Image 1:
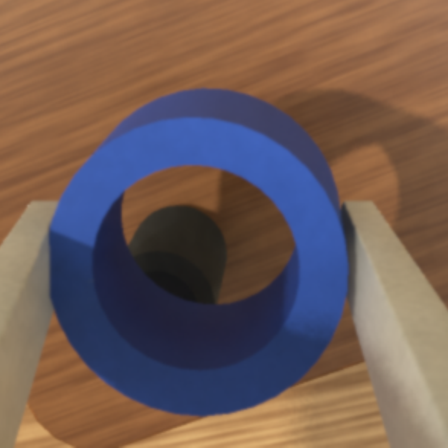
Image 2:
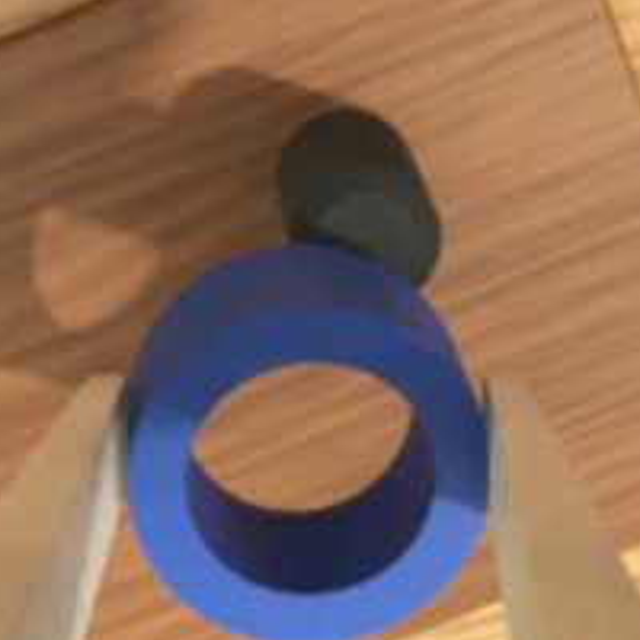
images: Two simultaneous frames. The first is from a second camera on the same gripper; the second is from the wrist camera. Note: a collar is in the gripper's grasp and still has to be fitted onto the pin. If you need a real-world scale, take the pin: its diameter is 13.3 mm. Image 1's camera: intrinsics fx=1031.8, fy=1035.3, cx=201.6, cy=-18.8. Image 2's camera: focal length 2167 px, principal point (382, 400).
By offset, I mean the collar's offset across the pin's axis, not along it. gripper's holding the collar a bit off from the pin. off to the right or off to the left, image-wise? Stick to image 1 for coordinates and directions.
to the right

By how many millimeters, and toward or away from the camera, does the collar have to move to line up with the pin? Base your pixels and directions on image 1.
14.0 mm away from the camera.
